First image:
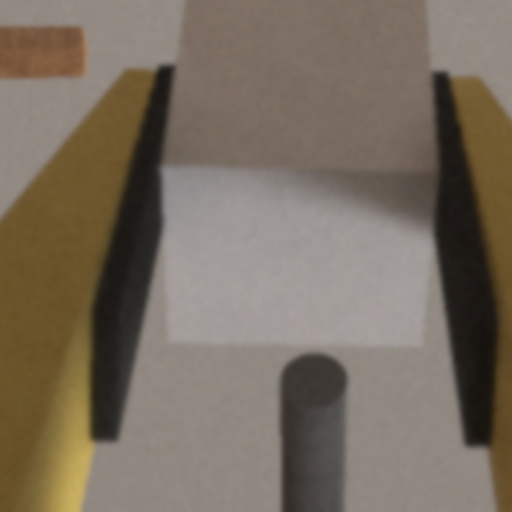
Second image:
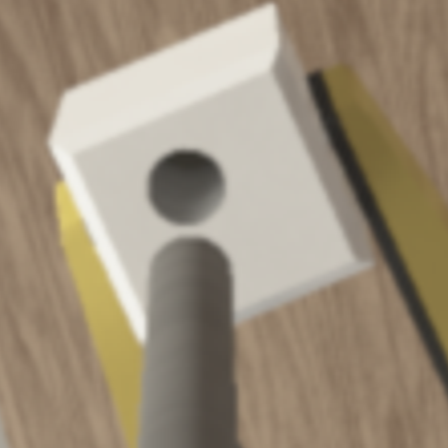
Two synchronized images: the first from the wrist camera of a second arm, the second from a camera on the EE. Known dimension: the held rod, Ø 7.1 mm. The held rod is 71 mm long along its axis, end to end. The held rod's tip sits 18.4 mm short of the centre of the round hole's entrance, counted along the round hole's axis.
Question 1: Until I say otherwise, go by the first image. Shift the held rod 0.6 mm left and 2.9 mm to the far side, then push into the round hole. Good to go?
No. Swing the held rod's back end 4 deg to the far side, pivoting on its tip. Then make that move, and guide it straight in.
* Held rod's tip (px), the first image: (313, 380)
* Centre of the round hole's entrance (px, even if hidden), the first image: (313, 234)
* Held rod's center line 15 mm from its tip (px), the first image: (313, 478)
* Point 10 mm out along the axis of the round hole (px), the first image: (310, 302)
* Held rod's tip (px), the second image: (190, 275)
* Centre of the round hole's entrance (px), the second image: (186, 187)
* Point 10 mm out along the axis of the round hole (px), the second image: (184, 215)
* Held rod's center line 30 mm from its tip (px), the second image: (188, 426)
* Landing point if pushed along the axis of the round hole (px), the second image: (193, 218)
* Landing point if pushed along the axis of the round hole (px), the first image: (319, 258)

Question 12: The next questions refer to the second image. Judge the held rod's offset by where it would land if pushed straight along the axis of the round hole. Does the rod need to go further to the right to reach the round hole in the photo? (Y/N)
N

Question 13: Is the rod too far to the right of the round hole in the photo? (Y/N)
Y
